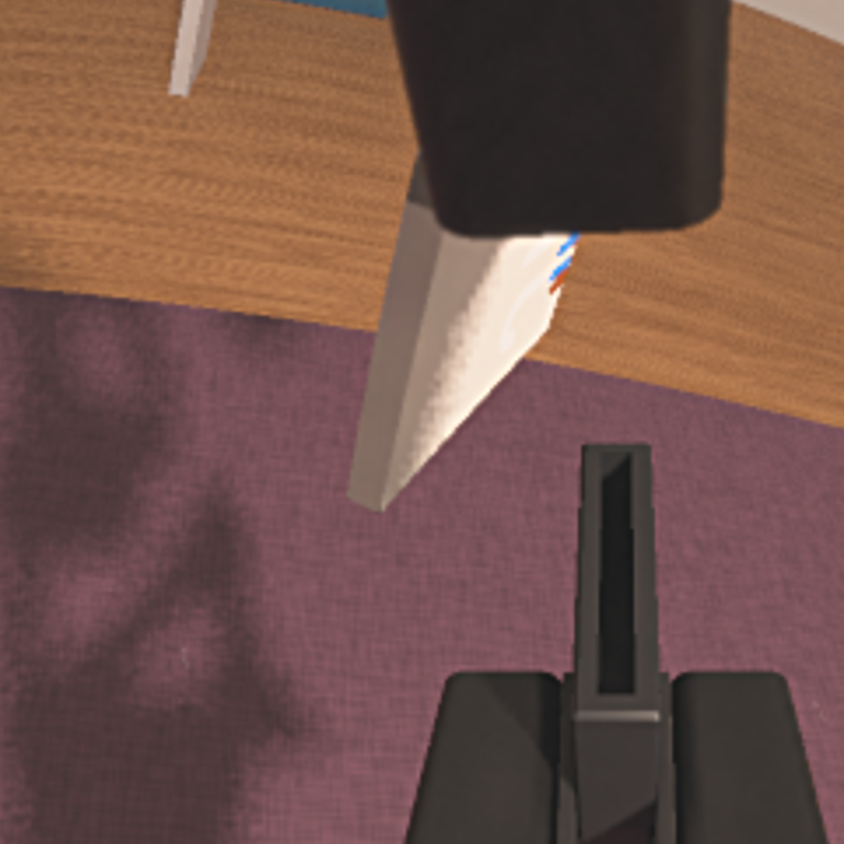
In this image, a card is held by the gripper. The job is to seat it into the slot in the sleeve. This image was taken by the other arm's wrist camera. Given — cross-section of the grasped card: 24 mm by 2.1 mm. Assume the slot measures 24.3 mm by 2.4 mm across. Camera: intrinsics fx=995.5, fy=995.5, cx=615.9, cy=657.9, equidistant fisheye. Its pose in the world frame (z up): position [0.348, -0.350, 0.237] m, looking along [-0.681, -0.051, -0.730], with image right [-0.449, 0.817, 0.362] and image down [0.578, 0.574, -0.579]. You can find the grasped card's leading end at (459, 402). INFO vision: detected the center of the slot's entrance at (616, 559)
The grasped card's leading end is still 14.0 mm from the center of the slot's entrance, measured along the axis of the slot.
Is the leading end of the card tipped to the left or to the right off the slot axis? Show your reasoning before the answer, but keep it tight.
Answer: Leading end at (459, 402)
10 mm back along its center line: (498, 263)
If it were straight, that would be at (442, 260)
The difference has a component of 55.5 px to the right
At about 17.93 px/mm, that's 55.5 / 17.93 = 3.1 mm
Its rear end leans asin(3.1 / 10) = 18° that way, so its leading end points to the left
Answer: left
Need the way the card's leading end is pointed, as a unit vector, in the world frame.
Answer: [0.01, 0.07, -1.00]
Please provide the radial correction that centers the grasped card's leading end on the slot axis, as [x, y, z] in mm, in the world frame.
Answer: [-4.6, 7.7, 3.5]
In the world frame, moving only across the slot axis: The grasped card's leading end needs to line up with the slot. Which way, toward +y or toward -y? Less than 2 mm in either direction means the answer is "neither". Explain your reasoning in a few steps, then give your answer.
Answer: Move to the right ≈ 9.6 mm, along [-0.53, 0.77, 0.36]
Move further from the camera ≈ -0.6 mm, along [-0.83, -0.55, -0.05]
y: 9.6 × 0.77 + -0.6 × -0.55 = 7.7 mm
Answer: +y
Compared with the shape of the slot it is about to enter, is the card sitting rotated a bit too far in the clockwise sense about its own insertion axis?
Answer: Yes
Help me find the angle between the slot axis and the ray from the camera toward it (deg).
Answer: 45
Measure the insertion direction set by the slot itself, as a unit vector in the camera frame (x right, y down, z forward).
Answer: [0.00, 0.64, 0.77]
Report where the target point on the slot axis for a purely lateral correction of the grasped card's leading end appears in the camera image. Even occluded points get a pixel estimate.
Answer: (616, 397)
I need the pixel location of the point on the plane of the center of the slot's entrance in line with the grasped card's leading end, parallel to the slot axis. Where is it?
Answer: (480, 562)
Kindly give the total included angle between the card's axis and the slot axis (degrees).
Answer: 18
